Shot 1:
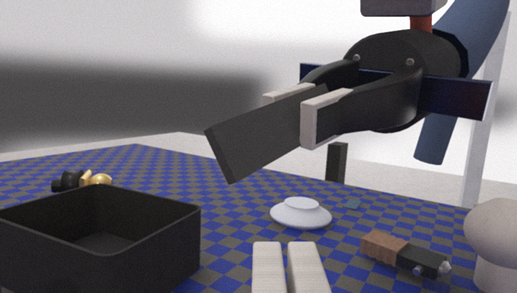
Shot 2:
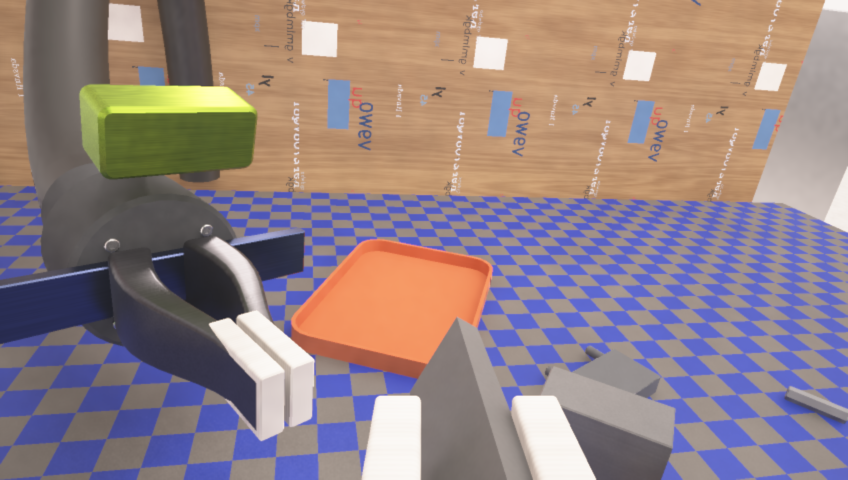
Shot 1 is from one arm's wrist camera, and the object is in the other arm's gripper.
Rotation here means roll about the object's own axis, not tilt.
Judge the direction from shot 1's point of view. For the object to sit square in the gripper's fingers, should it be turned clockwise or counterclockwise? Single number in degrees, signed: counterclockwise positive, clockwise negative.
-31
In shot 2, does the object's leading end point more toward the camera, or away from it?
away
